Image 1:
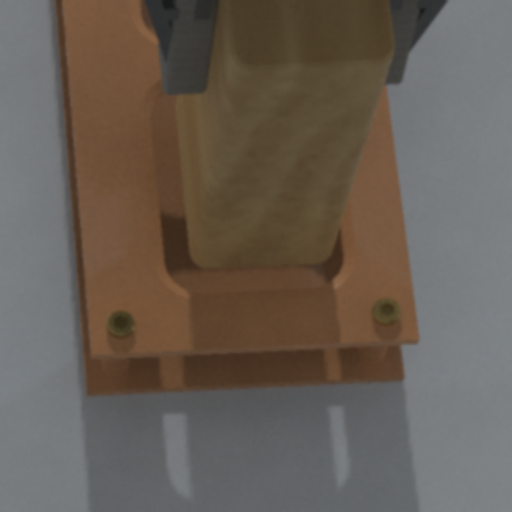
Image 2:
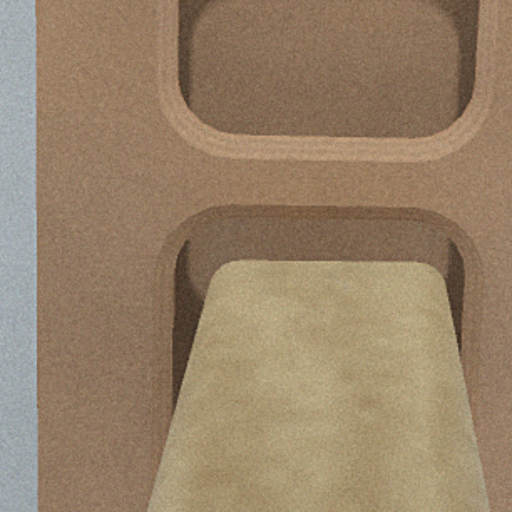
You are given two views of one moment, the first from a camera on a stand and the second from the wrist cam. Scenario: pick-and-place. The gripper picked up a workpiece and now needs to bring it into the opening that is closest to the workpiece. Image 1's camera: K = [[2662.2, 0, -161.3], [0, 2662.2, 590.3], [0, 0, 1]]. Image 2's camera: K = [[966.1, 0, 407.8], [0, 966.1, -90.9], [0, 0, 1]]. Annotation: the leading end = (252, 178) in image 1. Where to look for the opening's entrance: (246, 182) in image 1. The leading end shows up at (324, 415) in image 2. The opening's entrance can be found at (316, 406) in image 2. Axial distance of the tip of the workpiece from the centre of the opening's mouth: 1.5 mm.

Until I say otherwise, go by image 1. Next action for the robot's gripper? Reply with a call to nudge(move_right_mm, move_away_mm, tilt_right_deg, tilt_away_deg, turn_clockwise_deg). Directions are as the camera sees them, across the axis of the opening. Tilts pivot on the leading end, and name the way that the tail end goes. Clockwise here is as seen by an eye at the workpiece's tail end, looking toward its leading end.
nudge(-0.9, -0.3, 0, 0, 0)
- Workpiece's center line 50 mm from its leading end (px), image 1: (288, 27)
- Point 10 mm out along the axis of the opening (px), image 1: (253, 154)
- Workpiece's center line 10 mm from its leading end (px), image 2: (321, 478)
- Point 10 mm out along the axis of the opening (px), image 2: (312, 468)
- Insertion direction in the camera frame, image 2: [-0.06, -0.13, 0.99]
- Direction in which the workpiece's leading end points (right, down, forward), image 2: [-0.06, -0.13, 0.99]
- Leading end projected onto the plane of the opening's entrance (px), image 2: (324, 406)
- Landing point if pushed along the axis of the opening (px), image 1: (251, 182)
